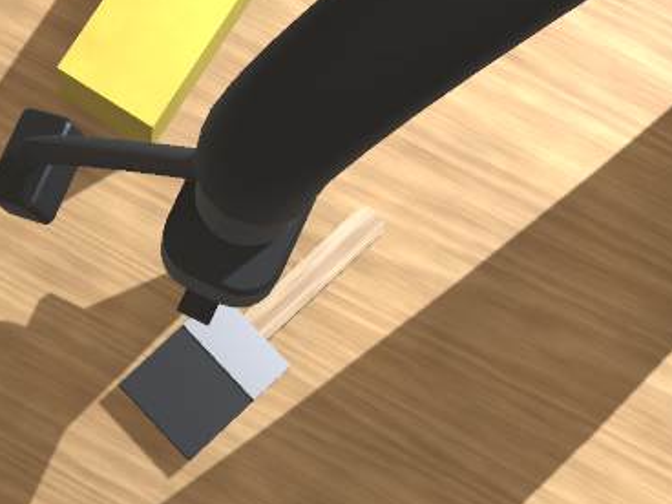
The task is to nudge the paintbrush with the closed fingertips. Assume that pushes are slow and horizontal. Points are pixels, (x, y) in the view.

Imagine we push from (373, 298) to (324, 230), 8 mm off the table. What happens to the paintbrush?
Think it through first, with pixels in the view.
In the view, it goes mostly up.
The center of mass is at (243, 339).
The push's line passes right of the center of mass.
Pushing up, right of the center of mass, turns it counterclockwise.
Answer: It slides, and turns counterclockwise by about 15° (seen from above).
